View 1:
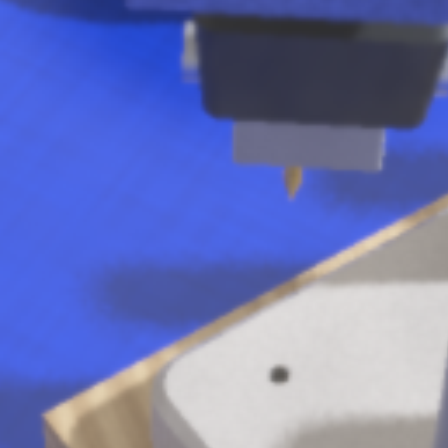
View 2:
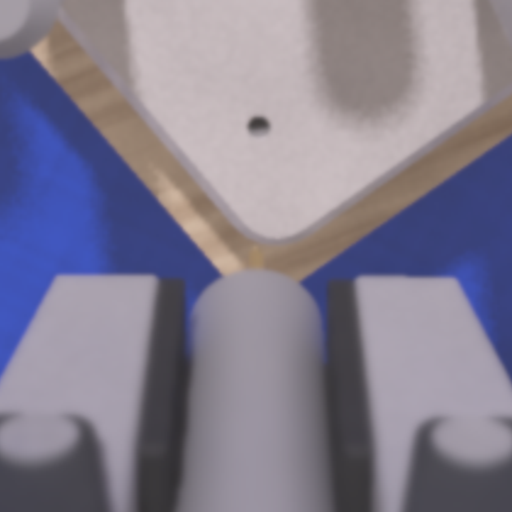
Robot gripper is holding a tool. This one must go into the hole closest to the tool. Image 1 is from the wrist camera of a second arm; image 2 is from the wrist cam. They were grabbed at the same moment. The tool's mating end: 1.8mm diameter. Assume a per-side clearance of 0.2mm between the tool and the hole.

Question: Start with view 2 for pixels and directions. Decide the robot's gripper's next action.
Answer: It's lined up and straight, so slide it straight in.
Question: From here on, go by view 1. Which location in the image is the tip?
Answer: (291, 198)
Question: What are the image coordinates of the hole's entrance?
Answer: (278, 373)
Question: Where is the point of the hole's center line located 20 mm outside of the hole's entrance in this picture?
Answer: (286, 258)
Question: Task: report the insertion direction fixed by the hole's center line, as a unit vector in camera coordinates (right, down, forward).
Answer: [0.00, 0.54, 0.84]
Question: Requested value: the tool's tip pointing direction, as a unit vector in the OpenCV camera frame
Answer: [0.00, 0.54, 0.84]
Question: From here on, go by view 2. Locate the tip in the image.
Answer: (256, 247)
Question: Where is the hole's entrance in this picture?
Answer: (258, 127)
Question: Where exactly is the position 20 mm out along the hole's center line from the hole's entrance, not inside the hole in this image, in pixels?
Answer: (258, 205)
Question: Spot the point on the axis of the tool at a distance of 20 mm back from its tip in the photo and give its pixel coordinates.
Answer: (255, 361)
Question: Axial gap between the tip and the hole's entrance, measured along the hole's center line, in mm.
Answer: 29 mm
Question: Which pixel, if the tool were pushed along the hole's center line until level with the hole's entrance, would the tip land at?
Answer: (257, 127)
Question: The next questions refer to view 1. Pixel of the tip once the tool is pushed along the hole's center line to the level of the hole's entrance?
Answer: (279, 372)
